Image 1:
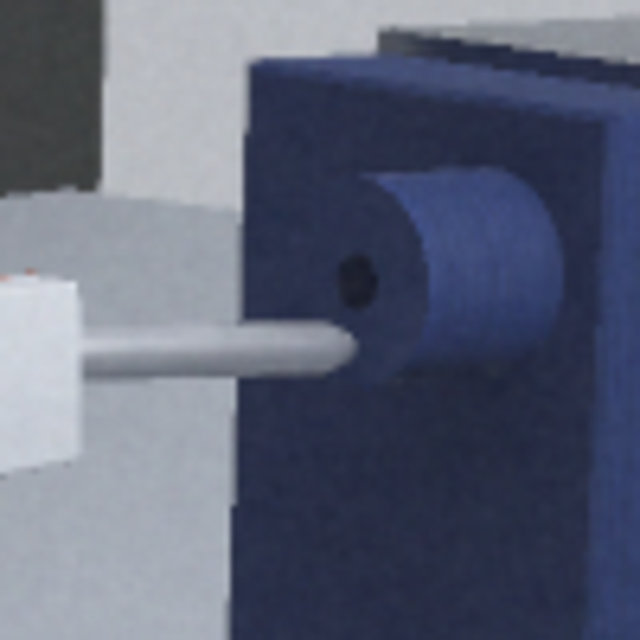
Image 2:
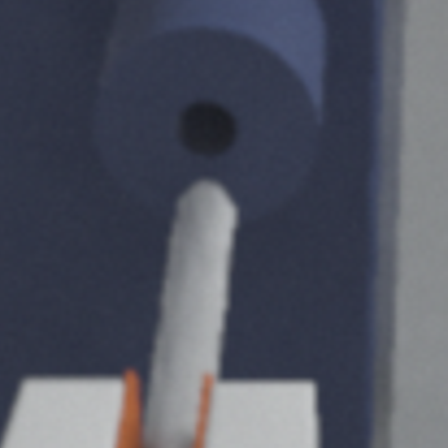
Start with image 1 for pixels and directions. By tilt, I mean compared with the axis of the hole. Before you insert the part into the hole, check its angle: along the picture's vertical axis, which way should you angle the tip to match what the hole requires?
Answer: Up
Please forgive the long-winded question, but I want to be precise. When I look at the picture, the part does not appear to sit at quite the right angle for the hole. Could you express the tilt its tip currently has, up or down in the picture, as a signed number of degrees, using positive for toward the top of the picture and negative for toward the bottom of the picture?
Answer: -2.8°
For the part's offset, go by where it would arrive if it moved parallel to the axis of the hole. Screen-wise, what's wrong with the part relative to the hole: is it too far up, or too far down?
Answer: It's too far down on the screen.
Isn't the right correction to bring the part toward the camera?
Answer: Yes
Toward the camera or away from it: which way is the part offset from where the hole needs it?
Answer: Away
